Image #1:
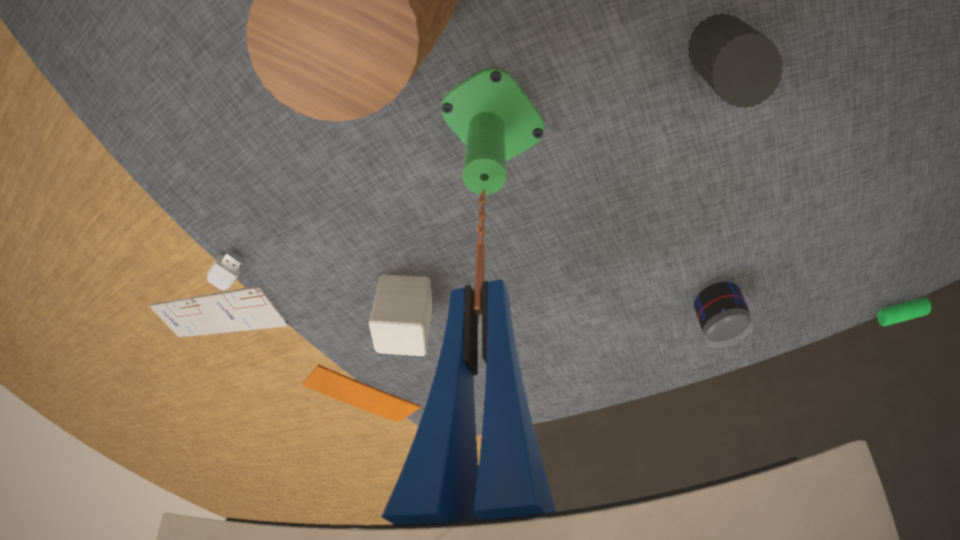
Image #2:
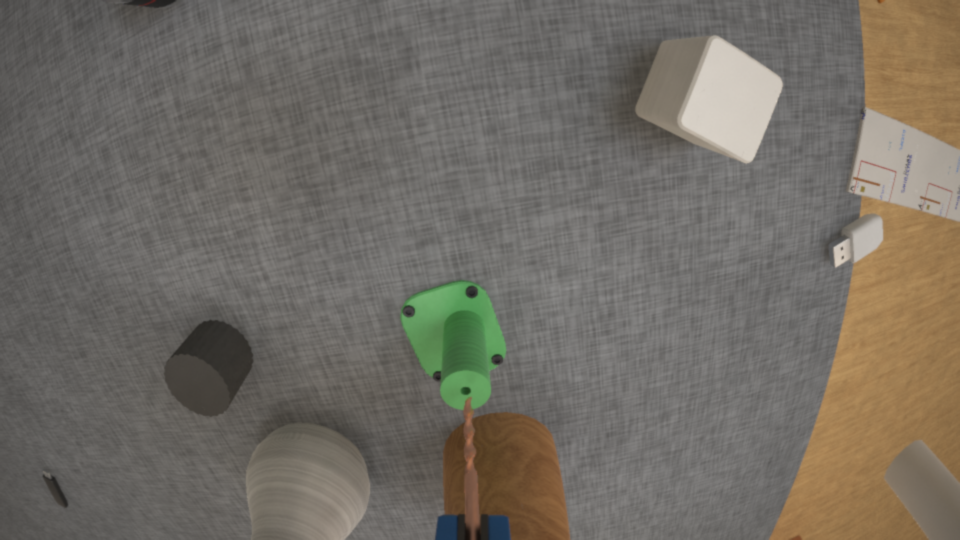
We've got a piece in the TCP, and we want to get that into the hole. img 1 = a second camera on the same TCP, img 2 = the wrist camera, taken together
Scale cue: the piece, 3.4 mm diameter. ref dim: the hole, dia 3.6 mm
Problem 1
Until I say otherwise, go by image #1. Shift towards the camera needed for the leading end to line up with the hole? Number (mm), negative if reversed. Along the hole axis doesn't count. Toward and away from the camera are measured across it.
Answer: 2.3
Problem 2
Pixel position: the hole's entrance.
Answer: (484, 177)
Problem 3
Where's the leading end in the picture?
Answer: (483, 193)
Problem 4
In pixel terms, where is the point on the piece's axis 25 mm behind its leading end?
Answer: (481, 236)
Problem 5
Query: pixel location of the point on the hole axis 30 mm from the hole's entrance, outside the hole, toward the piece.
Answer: (482, 226)
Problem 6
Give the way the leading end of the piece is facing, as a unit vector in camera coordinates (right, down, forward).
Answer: [0.03, -0.71, 0.70]
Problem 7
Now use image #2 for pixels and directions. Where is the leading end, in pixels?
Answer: (468, 400)
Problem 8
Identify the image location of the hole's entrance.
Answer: (465, 390)
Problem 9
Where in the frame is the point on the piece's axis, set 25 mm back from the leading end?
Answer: (470, 456)
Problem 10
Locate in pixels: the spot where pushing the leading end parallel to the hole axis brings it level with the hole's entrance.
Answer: (467, 385)
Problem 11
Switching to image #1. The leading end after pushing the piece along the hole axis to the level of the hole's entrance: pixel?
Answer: (484, 182)
